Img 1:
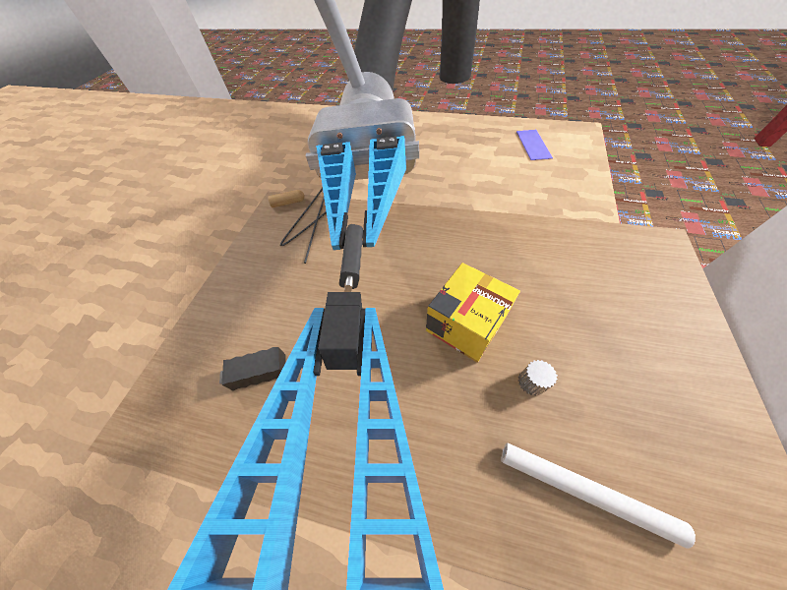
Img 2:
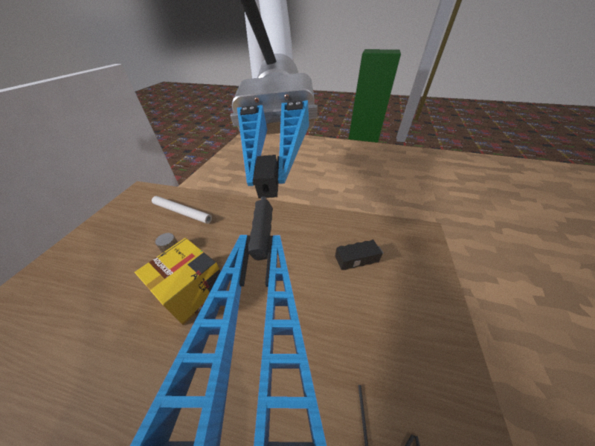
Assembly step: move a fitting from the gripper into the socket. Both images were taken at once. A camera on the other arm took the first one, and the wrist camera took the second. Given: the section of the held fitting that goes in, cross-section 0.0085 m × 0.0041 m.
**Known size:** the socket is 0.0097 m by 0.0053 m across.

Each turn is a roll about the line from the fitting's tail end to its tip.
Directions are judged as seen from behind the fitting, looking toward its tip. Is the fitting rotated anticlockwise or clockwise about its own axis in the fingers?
anticlockwise

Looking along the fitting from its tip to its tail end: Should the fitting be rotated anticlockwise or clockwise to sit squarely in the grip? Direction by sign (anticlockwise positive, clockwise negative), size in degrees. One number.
19

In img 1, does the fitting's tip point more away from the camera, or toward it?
toward
